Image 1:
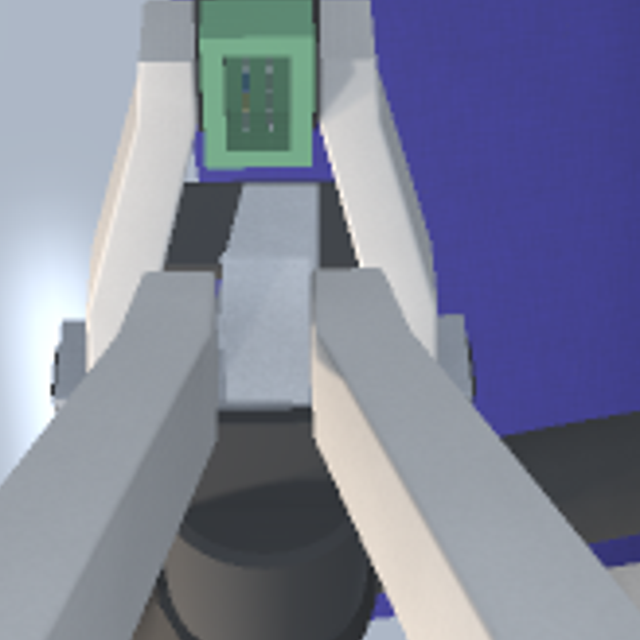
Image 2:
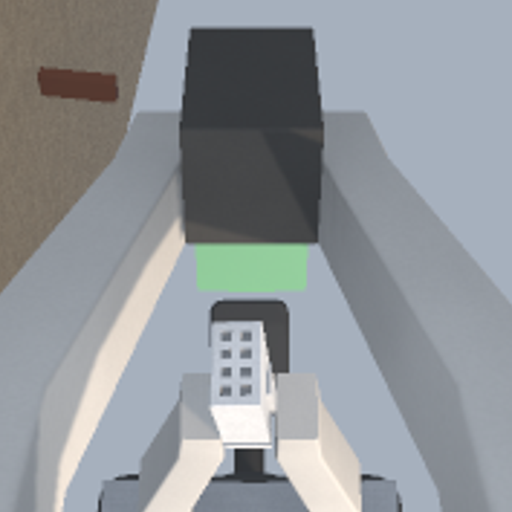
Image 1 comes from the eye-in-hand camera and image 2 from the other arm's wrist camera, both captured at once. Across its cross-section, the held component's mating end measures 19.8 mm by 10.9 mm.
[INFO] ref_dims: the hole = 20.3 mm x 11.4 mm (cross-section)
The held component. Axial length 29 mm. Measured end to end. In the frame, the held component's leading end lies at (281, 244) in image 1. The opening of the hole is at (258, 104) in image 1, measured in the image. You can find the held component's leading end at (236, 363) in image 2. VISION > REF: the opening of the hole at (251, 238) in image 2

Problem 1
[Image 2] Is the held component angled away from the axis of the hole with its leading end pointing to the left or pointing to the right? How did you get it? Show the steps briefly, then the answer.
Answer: Leading end at (236, 363)
20 mm back along its center line: (244, 393)
If it were straight, that would be at (237, 418)
The difference has a component of 7.6 px to the right
At about 4.34 px/mm, that's 7.6 / 4.34 = 1.8 mm
Its tail end leans asin(1.8 / 20) = 5° that way, so its leading end points to the left
So: left
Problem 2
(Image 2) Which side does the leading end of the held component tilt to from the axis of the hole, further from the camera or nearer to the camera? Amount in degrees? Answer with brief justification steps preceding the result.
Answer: Leading end at (236, 363)
20 mm back along its center line: (244, 393)
If it were straight, that would be at (237, 418)
The difference has a component of 22.0 px further from the camera
At about 3.4 px/mm, that's 22.0 / 3.4 = 6.5 mm
Its tail end leans asin(6.5 / 20) = 19° that way, so its leading end points nearer to the camera
So: 19 deg nearer
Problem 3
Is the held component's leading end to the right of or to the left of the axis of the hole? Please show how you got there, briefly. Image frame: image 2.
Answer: Leading end at (236, 363), hole at (251, 238)
Gap along the axis ≈ 36.8 mm
Pushed straight in, it lands at (233, 236)
Its miss has a component of 17.7 px to the left
Scale that way ≈ 5.32 px/mm
Offset = 17.7 / 5.32 = 3.3 mm
So: left
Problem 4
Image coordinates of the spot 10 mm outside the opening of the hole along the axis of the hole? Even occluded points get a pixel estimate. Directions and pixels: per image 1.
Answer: (258, 139)
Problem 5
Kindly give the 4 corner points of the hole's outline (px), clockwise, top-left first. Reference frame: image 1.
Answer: (223, 57), (291, 56), (290, 150), (226, 151)
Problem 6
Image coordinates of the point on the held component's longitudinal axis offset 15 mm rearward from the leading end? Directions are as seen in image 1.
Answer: (274, 286)
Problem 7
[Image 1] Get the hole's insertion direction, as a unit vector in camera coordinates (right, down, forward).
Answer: [0.00, -0.70, 0.72]
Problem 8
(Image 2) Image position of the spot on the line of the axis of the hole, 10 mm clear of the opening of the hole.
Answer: (251, 275)
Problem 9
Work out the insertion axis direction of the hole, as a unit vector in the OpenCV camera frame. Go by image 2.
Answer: [0.00, -0.81, -0.59]
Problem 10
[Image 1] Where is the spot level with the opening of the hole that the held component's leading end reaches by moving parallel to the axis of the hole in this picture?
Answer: (277, 102)
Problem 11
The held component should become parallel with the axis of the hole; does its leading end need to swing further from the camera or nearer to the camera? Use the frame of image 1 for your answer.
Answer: nearer
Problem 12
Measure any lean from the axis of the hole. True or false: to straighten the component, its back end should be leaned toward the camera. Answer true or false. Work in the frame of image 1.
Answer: false
